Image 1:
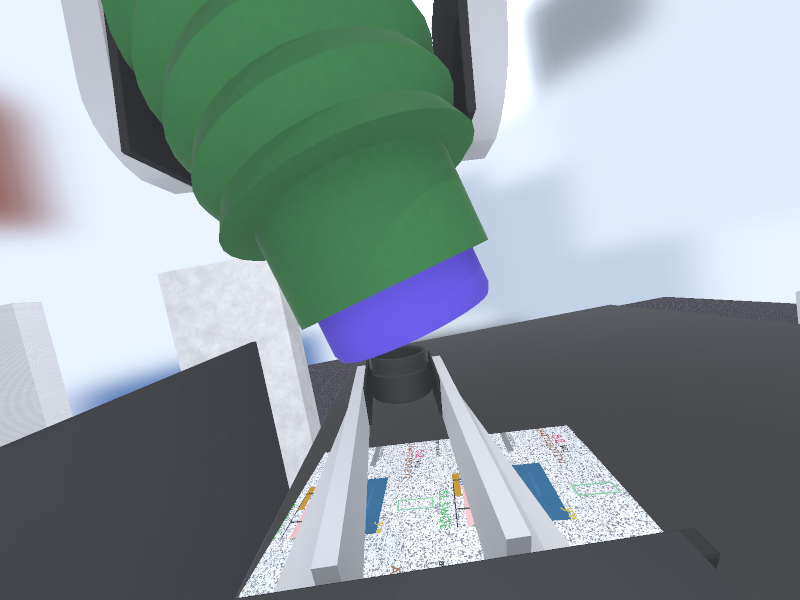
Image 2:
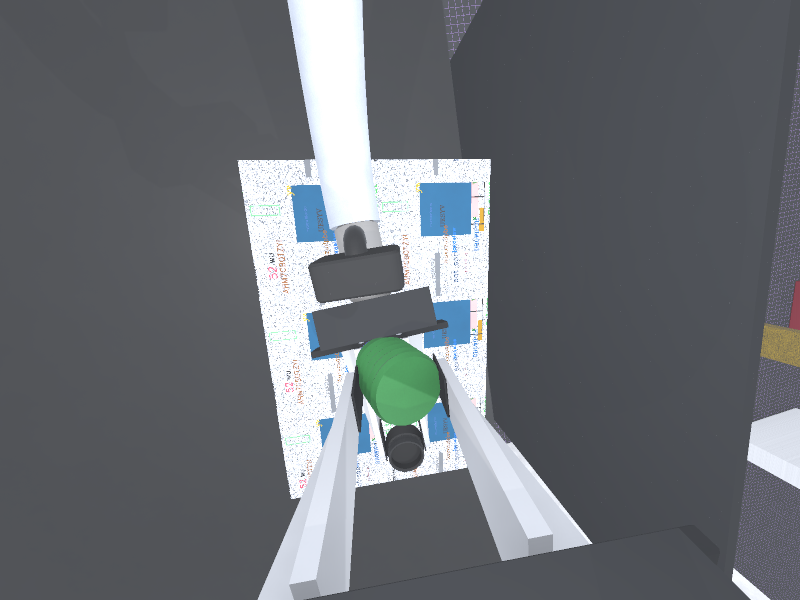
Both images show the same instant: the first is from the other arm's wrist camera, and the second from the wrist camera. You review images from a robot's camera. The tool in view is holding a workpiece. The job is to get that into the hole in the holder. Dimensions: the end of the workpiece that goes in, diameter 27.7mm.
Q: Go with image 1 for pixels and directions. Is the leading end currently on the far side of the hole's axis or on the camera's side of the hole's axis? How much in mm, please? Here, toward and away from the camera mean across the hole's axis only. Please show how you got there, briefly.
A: Image 1: leading end at [413, 323], hole at [397, 351]
Image 2: leading end at [375, 357], hole at [406, 456]
Let g be the gap along the axis, d the offset away from image 1's camera, and s the offset to the right in image 1
s ≈ 5.1 mm
In image 1 it looks 4.4 mm out along the axis: 0.97 g + 0.23 d = 4.4
In image 2 it looks -63.3 mm out along the axis: 0.68 g + 0.73 d + 0.03 s = -63.3
Solving: g = 32.3 mm, d = -117.0 mm
=> camera's side, 117.0 mm

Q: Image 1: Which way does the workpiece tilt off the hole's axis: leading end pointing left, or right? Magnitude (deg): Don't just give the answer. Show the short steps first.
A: Leading end at [413, 323]
50 mm back along its center line: [277, 43]
If it were straight, that would be at [376, 14]
The difference has a component of 101.9 px left
At about 6.27 px/mm, that's 101.9 / 6.27 = 16.3 mm
Its back end leans asin(16.3 / 50) = 19° that way, so its leading end points right
=> right, 19°

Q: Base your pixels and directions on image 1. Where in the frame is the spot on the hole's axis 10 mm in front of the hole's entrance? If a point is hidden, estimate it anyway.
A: [395, 335]

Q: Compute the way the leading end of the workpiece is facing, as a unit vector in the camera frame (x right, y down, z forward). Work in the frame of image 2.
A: [-0.42, -0.15, 0.90]

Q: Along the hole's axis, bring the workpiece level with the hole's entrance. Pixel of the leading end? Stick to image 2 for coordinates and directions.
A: [375, 340]

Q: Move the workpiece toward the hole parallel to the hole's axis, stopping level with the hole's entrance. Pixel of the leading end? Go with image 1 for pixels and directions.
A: [435, 505]

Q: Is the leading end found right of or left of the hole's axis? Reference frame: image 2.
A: left

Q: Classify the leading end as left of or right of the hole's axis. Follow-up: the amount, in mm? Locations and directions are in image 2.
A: left, 14.2 mm
